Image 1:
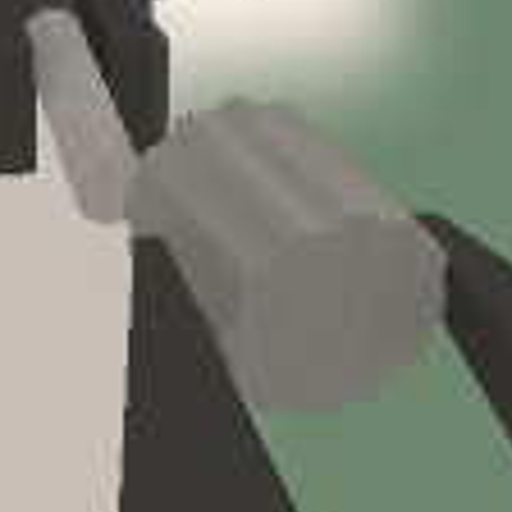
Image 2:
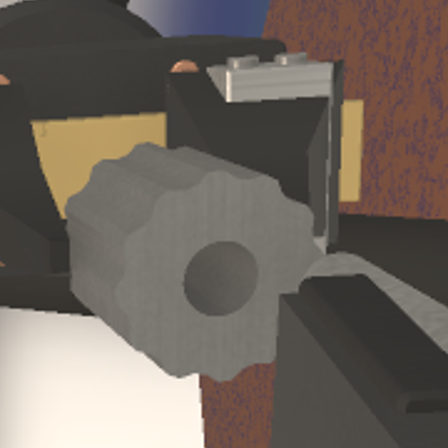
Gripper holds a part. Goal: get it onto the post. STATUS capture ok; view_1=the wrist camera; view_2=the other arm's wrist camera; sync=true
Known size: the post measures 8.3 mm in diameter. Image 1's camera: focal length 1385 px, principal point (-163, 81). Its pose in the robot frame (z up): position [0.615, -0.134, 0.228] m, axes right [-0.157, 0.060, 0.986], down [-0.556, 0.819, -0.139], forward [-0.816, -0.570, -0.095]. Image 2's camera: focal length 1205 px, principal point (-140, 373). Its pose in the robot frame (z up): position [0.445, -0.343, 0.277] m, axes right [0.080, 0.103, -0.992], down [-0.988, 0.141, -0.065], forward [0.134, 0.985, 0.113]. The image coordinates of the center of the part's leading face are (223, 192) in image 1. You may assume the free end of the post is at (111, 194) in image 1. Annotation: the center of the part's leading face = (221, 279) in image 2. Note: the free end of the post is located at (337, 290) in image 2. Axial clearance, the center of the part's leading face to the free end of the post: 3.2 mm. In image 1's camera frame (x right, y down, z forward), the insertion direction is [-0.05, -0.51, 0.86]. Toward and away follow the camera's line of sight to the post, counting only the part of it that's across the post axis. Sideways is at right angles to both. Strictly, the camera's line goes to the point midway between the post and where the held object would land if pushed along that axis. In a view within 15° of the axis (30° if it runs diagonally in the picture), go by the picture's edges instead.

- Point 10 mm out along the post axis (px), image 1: (132, 248)
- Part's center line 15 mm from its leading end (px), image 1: (291, 269)
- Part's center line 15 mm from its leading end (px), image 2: (172, 250)
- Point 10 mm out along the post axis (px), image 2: (310, 272)
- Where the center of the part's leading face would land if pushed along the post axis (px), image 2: (227, 285)
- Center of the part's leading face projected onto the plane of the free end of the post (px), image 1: (214, 176)
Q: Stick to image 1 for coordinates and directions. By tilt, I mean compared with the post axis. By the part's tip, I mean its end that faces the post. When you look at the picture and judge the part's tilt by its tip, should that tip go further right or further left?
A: The tip should go further right.
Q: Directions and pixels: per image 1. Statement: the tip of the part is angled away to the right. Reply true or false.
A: false
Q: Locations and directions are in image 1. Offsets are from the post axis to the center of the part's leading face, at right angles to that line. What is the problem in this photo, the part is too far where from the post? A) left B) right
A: B
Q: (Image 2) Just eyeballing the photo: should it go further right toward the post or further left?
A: It should go further right.
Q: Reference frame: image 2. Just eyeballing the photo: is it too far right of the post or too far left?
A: It's too far left.
